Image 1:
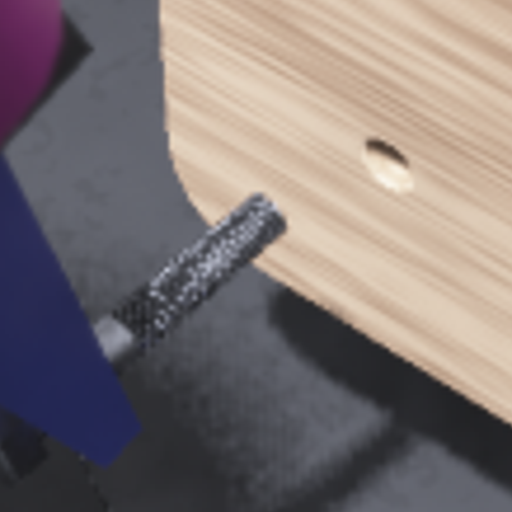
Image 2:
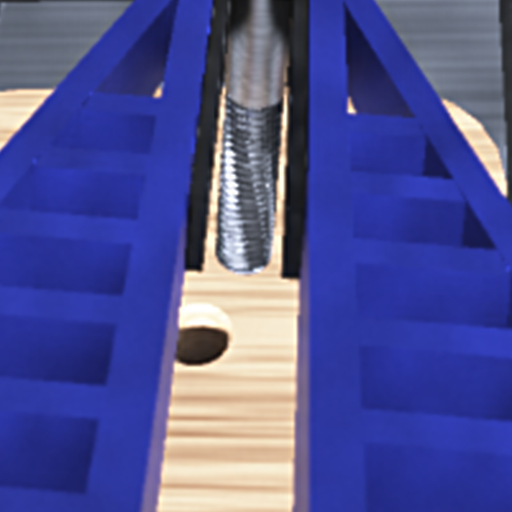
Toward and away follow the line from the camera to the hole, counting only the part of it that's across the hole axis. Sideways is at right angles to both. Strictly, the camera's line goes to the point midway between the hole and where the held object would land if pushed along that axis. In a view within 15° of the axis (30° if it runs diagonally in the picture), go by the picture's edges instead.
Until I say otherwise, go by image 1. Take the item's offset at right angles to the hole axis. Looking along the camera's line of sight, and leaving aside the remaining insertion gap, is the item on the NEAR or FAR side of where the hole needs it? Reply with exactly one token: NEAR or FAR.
FAR

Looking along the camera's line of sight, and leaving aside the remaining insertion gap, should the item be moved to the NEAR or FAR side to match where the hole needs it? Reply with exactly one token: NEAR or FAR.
NEAR

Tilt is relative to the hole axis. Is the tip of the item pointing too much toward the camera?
Yes

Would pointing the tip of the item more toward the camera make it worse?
Yes

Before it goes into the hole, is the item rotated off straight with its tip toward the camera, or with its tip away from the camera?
It's rotated with its tip toward the camera.

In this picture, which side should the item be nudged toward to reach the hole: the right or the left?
It should be nudged toward the right.

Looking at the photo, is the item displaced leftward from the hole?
Yes

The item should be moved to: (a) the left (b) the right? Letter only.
b

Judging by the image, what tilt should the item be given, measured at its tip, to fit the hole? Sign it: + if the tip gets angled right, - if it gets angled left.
-4°

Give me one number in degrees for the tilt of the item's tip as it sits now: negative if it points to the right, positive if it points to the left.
-4°
